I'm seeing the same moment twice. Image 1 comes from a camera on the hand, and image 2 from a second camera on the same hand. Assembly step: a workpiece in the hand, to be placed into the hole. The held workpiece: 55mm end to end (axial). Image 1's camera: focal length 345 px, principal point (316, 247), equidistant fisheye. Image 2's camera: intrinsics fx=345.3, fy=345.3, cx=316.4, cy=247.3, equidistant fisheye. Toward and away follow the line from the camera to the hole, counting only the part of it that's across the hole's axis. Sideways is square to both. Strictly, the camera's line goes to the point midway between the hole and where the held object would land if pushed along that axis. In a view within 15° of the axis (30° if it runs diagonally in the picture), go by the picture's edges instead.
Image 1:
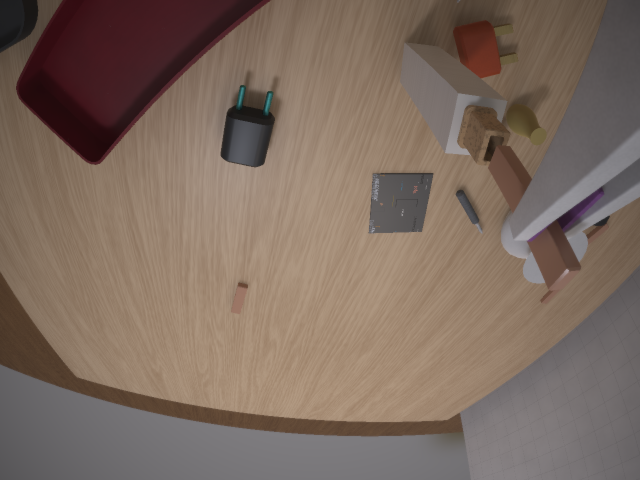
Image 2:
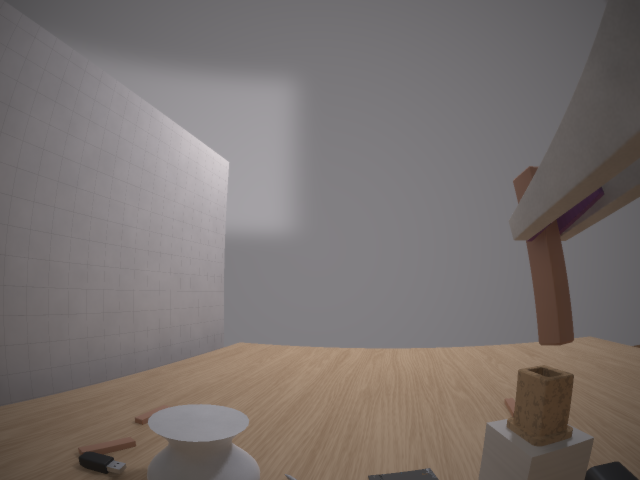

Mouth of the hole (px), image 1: (493, 149)
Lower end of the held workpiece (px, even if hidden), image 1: (498, 156)
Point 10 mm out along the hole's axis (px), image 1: (504, 162)
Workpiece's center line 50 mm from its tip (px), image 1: (559, 266)
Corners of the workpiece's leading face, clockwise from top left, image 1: (497, 145), (508, 146), (499, 166), (488, 166)
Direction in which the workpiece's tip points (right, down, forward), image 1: [-0.05, -0.79, 0.61]
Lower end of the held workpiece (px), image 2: (556, 343)
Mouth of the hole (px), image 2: (545, 371)
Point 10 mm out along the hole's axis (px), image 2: (547, 339)
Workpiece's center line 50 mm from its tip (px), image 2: (530, 186)
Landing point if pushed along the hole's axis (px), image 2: (554, 371)
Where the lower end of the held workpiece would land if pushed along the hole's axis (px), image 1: (489, 145)

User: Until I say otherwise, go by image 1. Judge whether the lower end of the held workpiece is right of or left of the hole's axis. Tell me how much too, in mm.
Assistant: Left, 0.4 mm

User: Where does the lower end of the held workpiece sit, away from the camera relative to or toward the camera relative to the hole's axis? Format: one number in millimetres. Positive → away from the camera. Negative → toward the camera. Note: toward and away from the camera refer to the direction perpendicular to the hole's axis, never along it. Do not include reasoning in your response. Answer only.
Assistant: -2.9

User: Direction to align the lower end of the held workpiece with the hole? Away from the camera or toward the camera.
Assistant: Away

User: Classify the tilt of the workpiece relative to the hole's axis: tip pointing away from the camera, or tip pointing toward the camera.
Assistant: Toward

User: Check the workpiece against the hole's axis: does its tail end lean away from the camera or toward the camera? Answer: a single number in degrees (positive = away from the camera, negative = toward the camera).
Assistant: 7
